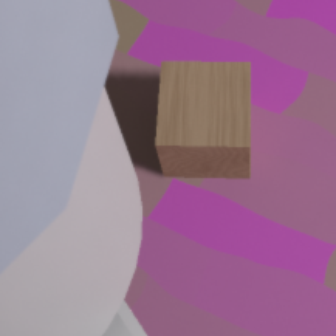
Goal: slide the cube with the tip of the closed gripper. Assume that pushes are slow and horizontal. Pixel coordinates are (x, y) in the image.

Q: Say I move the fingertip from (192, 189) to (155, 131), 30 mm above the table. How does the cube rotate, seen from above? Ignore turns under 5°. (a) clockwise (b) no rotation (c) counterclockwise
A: a
